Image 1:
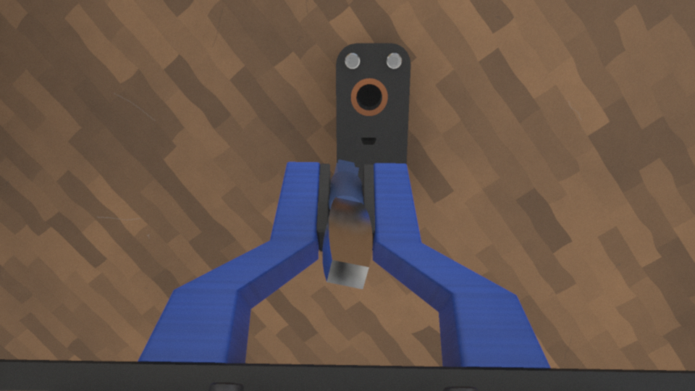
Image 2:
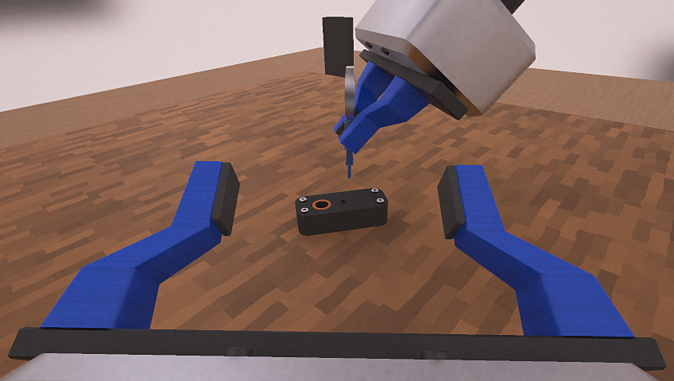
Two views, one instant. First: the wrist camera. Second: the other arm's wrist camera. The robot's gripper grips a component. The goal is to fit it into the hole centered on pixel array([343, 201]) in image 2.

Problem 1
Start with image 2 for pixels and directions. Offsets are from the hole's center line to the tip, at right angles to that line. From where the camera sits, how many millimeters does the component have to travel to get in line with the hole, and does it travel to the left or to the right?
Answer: 4 mm, to the left
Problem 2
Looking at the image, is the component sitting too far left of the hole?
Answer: No
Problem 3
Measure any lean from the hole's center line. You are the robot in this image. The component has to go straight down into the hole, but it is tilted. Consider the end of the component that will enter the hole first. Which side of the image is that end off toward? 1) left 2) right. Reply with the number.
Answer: 1
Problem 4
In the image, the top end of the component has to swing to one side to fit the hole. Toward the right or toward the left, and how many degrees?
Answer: Toward the left, 2°
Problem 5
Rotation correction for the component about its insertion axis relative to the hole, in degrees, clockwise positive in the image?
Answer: -13
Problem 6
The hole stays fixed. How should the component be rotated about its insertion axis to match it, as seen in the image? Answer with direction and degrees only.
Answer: counterclockwise 13 degrees
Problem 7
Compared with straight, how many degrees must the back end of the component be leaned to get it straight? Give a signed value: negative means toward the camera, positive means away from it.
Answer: -4°
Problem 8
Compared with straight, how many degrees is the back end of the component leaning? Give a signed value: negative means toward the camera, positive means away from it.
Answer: +4°
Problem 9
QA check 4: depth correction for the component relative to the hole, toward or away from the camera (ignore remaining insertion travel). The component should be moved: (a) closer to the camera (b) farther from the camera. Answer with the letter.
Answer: b
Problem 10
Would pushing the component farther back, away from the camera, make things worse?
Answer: No
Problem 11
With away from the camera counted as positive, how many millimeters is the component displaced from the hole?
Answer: -6 mm
